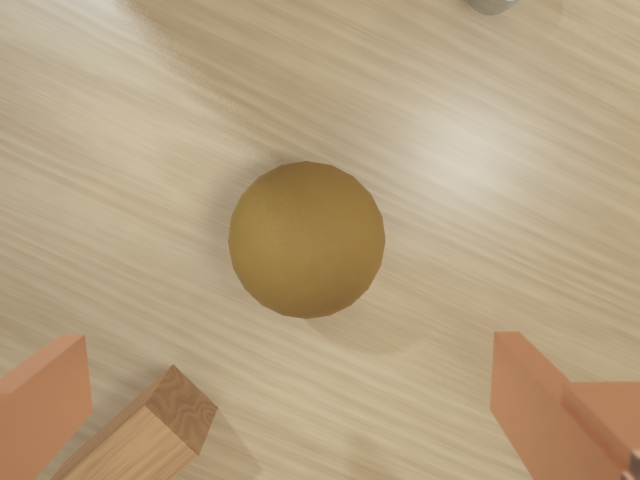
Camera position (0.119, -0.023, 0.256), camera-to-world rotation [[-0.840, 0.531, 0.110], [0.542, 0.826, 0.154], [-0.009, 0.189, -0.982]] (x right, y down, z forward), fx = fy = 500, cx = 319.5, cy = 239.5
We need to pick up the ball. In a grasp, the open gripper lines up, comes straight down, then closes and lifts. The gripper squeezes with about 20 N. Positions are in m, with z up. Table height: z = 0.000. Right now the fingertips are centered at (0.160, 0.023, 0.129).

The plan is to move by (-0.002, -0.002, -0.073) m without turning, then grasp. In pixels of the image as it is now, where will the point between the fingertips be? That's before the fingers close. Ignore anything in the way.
(302, 285)

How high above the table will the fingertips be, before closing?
0.056 m

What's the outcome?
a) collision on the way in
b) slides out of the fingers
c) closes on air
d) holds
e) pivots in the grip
b

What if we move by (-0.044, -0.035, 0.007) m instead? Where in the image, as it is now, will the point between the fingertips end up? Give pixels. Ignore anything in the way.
(359, 176)

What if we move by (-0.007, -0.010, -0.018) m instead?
(296, 307)
